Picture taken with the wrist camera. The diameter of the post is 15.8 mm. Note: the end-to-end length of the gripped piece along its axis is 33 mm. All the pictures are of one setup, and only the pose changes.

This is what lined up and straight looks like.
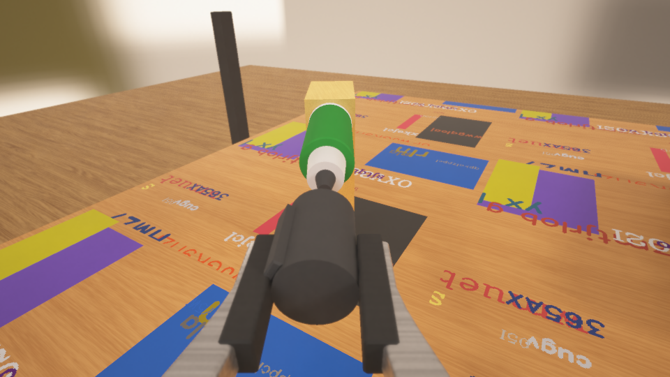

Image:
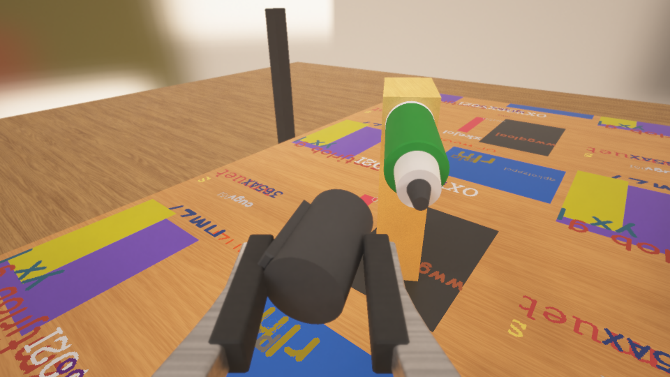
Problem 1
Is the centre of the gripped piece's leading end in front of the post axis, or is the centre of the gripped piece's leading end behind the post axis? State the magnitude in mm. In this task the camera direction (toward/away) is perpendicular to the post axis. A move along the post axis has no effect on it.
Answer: 4.9 mm behind
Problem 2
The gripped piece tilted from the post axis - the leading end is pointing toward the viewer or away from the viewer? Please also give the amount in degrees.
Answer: 0°
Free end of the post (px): (420, 204)
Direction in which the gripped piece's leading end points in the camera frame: [0.29, -0.46, 0.84]

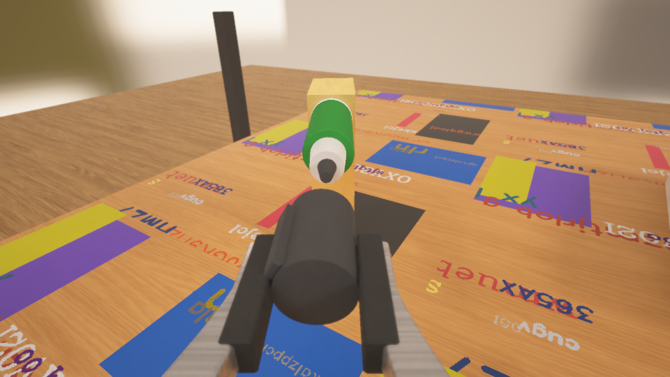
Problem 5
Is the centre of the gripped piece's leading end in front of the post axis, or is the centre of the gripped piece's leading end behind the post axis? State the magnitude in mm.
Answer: 0.1 mm in front
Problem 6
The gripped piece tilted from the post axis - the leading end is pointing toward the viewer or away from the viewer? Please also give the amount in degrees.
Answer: 0°
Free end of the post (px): (326, 177)
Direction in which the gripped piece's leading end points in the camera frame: [0.02, -0.47, 0.88]

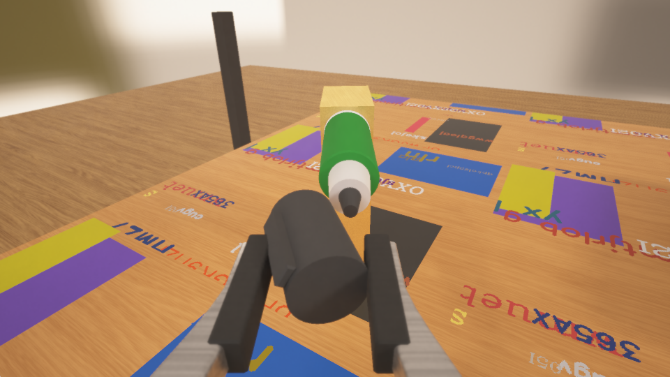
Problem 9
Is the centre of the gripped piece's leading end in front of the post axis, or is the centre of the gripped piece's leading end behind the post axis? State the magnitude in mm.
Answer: 1.1 mm behind
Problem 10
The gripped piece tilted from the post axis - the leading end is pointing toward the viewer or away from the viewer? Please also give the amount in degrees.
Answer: 2° away
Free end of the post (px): (350, 211)
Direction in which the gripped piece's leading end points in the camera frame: [-0.28, -0.45, 0.85]

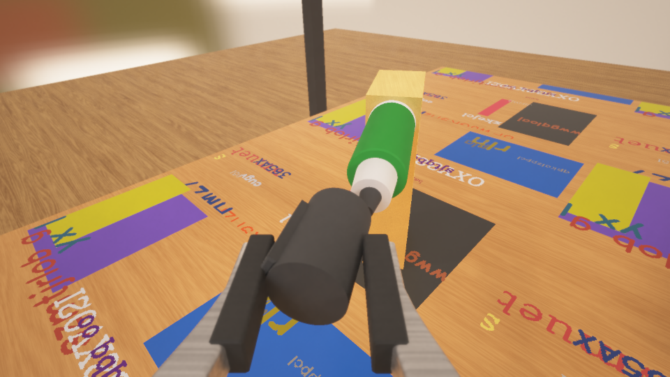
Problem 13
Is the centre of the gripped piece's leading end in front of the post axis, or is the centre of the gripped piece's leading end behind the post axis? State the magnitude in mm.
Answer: 0.8 mm in front
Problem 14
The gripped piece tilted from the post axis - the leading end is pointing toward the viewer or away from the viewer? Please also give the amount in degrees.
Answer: 2° away
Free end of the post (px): (365, 212)
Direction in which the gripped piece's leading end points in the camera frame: [0.25, -0.51, 0.83]
